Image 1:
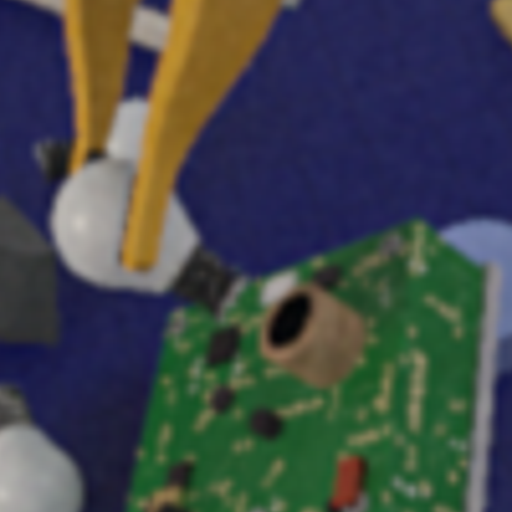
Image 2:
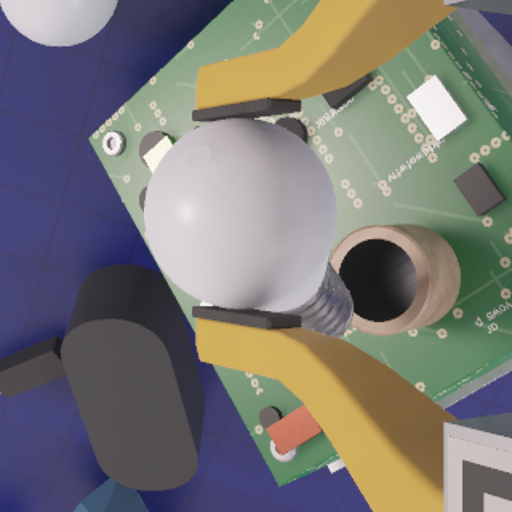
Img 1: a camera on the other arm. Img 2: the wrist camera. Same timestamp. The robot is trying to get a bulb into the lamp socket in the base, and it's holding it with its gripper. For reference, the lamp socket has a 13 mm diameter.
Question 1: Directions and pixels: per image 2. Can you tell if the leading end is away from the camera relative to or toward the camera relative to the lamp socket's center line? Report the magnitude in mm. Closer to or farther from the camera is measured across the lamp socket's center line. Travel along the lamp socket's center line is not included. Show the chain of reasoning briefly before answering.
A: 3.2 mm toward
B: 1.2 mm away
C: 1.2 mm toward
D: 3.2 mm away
Image 2: leading end at (315, 315), lamp socket at (376, 280)
Image 1: leading end at (233, 300), lamp socket at (289, 321)
Let g be the gap along the axis, d the offset away from image 2's camera, and s the offset downward in image 2
s ≈ 3.8 mm
In image 2 it looks 9.2 mm out along the axis: 0.4 g + 0.92 d - 0.03 s = 9.2
In image 1 it looks 10.7 mm out along the axis: 0.83 g - 0.12 d - 0.55 s = 10.7
Solving: g = 15.9 mm, d = 3.2 mm
=> D
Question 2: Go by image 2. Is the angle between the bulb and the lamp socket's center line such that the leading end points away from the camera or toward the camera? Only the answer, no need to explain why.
Away
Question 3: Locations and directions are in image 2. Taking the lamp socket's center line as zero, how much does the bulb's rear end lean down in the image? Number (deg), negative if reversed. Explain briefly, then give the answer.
Leading end at (315, 315)
30 mm back along its center line: (227, 197)
If it were straight, that would be at (200, 336)
The difference has a component of 134.7 px up in the image
At about 8.29 px/mm, that's 134.7 / 8.29 = 16.2 mm
Its rear end leans asin(16.2 / 30) = 33° that way, so its leading end points down in the image
=> -33
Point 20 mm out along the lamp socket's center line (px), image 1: (214, 273)
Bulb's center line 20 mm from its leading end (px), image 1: (145, 241)
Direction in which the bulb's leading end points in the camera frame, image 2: [0.48, 0.56, 0.68]
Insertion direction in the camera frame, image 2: [0.60, 0.00, 0.80]
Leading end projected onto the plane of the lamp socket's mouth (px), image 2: (362, 307)
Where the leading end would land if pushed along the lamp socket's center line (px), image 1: (293, 338)
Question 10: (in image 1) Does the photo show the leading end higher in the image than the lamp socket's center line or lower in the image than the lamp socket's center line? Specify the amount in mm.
Lower, 2.4 mm
